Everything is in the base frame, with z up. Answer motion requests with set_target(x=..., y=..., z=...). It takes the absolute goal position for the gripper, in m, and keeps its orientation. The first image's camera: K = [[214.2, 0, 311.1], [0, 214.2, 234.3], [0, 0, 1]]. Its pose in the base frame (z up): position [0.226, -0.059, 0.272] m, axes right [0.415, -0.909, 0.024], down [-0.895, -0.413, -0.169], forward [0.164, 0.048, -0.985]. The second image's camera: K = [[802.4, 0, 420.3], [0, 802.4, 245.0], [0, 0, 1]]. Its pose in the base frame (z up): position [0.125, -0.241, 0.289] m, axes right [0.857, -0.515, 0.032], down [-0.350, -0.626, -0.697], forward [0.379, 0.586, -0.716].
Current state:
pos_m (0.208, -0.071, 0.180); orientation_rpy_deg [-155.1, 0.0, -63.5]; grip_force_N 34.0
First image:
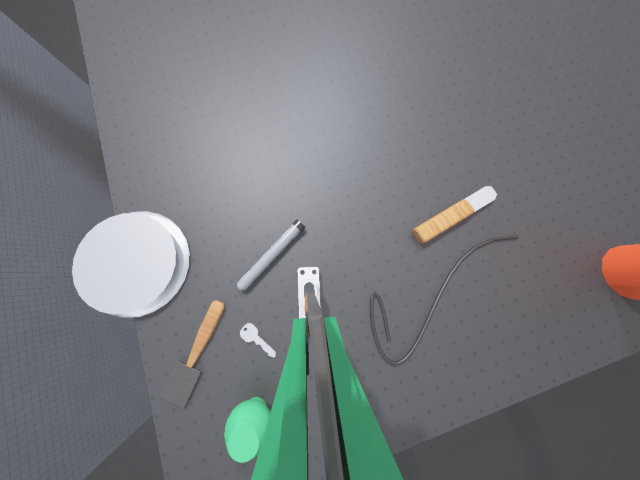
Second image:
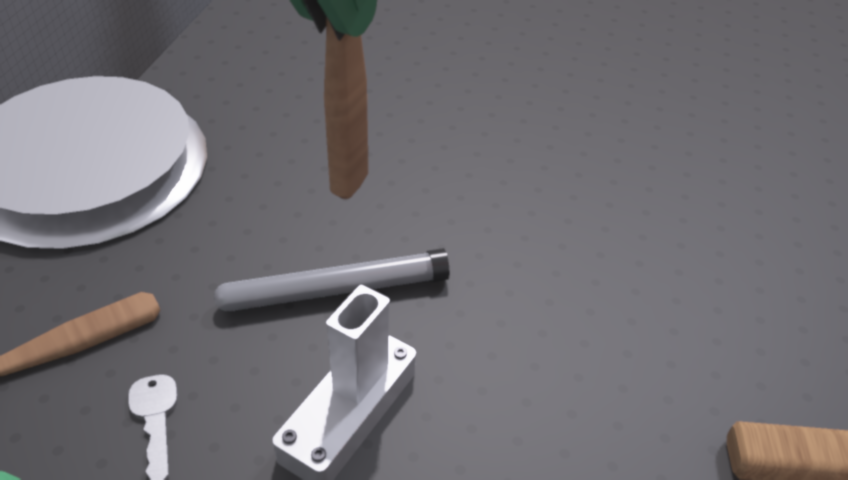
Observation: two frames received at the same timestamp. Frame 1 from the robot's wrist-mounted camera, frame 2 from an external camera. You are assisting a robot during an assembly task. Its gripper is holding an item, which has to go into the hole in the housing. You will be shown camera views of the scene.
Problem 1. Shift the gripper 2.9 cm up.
set_target(x=0.208, y=-0.071, z=0.209)
